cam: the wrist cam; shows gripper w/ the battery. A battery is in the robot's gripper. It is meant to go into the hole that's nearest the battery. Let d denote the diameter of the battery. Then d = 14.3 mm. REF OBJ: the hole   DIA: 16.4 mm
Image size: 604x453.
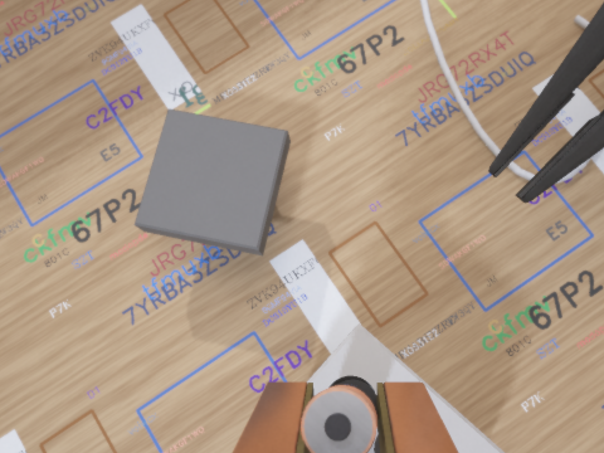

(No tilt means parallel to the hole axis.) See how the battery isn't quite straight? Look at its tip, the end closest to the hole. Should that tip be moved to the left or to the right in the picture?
Left
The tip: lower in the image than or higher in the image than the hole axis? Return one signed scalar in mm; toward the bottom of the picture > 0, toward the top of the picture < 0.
0
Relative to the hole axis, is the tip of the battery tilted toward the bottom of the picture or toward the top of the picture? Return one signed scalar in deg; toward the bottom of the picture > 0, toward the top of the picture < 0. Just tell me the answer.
0
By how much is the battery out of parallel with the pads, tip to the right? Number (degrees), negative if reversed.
4
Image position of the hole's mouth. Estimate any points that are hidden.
[350, 403]
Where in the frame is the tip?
[353, 405]
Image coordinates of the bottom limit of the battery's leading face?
[353, 431]
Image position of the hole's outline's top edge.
[350, 375]
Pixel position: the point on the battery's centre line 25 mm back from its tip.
[347, 413]
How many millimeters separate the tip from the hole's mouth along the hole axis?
Unclear from nearly end-on: probably 0 to 13 mm. A side view would settle it.
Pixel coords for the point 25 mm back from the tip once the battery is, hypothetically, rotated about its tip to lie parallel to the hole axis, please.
[354, 413]
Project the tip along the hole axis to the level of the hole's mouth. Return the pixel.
[352, 402]
